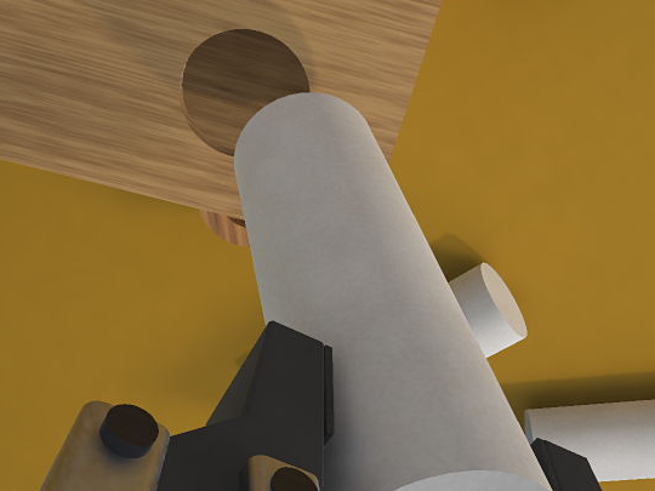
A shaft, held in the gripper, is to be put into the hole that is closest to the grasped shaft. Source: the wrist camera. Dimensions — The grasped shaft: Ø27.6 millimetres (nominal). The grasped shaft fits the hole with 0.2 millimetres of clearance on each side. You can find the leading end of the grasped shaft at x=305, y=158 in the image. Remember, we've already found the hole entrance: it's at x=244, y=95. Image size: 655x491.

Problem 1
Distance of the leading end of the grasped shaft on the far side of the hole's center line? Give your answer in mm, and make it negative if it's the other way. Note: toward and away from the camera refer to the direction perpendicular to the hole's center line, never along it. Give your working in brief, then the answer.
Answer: Tip at x=305, y=158, hole at x=244, y=95
Gap along the axis ≈ 22.6 mm
Pushed straight in, it lands at x=306, y=124
Its miss has a component of 18.1 px away from the camera
Scale that way ≈ 4.52 px/mm
Offset = 18.1 / 4.52 = 4.0 mm
=> 4.0
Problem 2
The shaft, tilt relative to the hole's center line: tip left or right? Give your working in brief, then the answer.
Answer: Tip at x=305, y=158
50 mm back along its center line: x=360, y=320
If it were straight, that would be at x=300, y=275
The difference has a component of 69.5 px right
At about 6.95 px/mm, that's 69.5 / 6.95 = 10.0 mm
Its rear end leans asin(10.0 / 50) = 12° that way, so its tip points left
=> left
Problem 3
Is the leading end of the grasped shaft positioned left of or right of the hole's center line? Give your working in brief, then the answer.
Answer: Tip at x=305, y=158, hole at x=244, y=95
Gap along the axis ≈ 22.6 mm
Pushed straight in, it lands at x=306, y=124
Its miss has a component of 65.6 px right
Scale that way ≈ 4.66 px/mm
Offset = 65.6 / 4.66 = 14.1 mm
=> right
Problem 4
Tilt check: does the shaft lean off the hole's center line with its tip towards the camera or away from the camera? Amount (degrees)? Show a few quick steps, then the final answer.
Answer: Tip at x=305, y=158
50 mm back along its center line: x=360, y=320
If it were straight, that would be at x=300, y=275
The difference has a component of 39.8 px away from the camera
At about 6.18 px/mm, that's 39.8 / 6.18 = 6.4 mm
Its rear end leans asin(6.4 / 50) = 7° that way, so its tip points towards the camera
=> 7° towards
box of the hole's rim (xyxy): [179, 29, 309, 157]
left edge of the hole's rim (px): x=179, y=84
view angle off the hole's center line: 16°
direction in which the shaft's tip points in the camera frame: [-0.18, -0.57, 0.80]
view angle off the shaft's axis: 30°
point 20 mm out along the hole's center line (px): x=236, y=122
